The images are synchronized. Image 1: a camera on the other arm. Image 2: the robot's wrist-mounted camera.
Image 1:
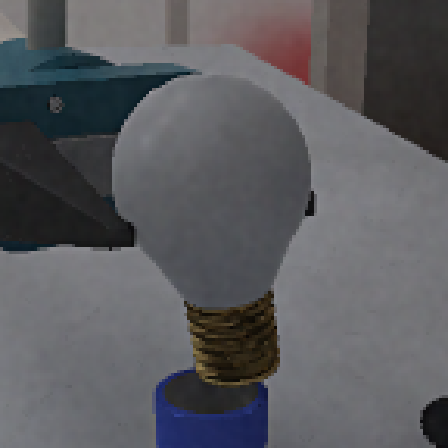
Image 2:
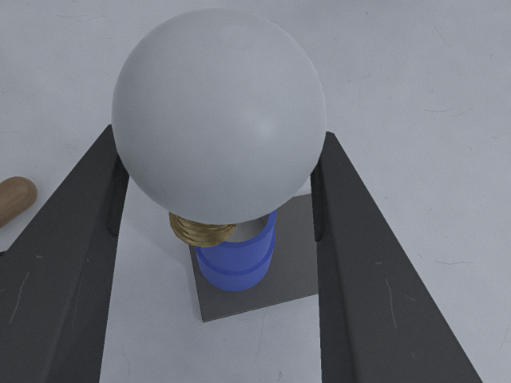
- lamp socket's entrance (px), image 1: (210, 390)
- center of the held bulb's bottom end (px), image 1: (238, 366)
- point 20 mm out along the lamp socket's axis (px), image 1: (210, 326)
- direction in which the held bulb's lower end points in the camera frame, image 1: [0.11, 0.84, 0.52]
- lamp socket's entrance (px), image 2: (235, 209)
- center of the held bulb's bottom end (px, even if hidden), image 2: (203, 216)
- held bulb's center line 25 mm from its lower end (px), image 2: (209, 184)
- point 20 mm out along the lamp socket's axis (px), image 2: (235, 183)
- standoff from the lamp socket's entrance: 2.7 mm
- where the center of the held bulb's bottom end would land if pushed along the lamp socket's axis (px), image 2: (203, 219)
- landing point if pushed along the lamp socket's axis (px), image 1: (238, 375)

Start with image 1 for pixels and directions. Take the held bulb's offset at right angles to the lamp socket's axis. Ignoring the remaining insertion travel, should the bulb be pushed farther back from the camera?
No.

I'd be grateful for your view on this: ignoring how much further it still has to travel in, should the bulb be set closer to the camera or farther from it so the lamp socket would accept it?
closer

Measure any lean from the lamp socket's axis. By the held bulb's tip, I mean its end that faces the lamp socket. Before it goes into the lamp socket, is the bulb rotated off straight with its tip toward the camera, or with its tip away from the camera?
It's rotated with its tip away from the camera.

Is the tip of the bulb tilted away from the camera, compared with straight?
Yes

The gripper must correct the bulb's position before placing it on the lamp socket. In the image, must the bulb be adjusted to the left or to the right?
To the left

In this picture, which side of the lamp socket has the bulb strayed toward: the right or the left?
It has strayed toward the right.

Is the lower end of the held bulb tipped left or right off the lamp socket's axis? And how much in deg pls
7.1 degrees right

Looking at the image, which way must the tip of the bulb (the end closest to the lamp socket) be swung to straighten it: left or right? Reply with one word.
left

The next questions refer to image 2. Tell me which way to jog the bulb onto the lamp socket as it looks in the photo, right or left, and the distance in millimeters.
Right, 12.2 millimeters
